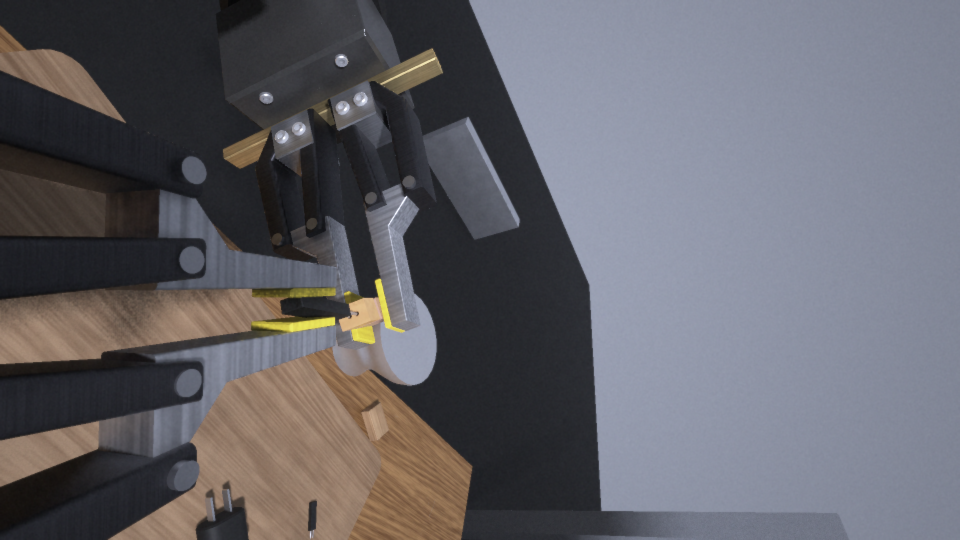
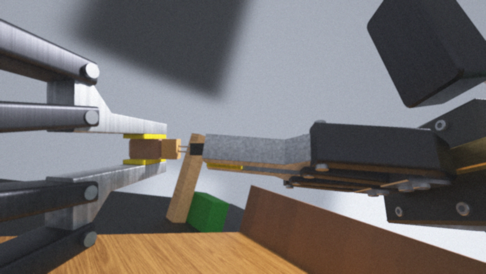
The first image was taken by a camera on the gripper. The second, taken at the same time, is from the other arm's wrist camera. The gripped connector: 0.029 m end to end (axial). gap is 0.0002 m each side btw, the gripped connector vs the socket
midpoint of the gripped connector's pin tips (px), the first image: [352, 315]
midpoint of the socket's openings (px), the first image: [352, 314]
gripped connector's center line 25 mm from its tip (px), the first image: [301, 305]
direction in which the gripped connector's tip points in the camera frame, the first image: [0.22, 0.20, 0.96]
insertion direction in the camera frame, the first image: [0.18, 0.05, 0.98]
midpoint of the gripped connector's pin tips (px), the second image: [179, 149]
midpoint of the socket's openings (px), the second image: [178, 148]
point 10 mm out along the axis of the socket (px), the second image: [198, 149]
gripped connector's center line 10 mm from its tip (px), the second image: [198, 149]
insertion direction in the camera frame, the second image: [-1.00, -0.01, -0.01]
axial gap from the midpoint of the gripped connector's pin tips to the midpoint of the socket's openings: 0 mm
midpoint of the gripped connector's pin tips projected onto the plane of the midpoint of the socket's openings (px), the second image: [178, 148]
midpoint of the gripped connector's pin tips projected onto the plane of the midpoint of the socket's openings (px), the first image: [352, 315]
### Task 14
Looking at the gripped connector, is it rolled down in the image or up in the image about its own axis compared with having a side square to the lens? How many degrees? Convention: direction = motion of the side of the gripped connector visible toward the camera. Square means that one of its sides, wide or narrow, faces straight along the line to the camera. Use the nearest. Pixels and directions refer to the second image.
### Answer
Hard to tell from this view: probably between 51 degrees up and 15 degrees down. I'd look again from closer, or from another side.
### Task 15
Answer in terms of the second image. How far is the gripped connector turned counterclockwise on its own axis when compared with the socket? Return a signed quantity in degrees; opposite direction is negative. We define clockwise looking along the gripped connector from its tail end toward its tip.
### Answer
-3
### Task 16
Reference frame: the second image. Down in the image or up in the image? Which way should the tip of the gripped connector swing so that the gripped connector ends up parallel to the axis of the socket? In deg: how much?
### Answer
0 degrees
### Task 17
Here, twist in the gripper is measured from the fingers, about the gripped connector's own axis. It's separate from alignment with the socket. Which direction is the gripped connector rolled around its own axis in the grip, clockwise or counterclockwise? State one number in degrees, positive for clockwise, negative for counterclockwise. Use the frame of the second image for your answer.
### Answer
-18
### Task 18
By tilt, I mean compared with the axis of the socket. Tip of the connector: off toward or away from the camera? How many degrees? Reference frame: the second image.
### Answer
Away, 9°
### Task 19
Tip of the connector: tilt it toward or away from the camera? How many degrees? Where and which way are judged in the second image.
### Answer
Toward, 9°
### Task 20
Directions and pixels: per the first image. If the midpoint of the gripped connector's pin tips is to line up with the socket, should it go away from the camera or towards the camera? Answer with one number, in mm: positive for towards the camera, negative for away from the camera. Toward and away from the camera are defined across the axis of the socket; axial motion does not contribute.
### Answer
0
